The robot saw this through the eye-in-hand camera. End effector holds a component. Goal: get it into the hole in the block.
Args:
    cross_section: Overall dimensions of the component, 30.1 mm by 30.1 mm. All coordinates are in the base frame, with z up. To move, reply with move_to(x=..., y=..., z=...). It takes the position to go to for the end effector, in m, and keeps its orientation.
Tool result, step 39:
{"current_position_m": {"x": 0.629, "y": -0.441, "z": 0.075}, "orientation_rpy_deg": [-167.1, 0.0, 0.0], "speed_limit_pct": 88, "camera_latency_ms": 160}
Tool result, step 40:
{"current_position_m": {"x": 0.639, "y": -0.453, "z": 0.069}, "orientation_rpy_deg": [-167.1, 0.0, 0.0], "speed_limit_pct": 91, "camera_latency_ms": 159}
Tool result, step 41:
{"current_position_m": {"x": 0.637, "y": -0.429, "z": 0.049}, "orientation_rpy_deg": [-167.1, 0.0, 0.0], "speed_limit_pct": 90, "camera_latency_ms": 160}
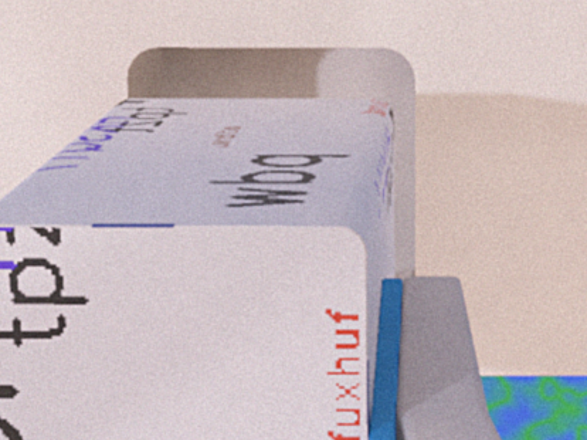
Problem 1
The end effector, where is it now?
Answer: {"x": 0.637, "y": -0.429, "z": 0.049}
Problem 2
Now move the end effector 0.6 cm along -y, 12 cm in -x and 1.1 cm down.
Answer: move_to(x=0.517, y=-0.435, z=0.038)
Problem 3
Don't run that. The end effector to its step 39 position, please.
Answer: move_to(x=0.629, y=-0.441, z=0.075)
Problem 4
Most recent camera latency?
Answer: 160 ms
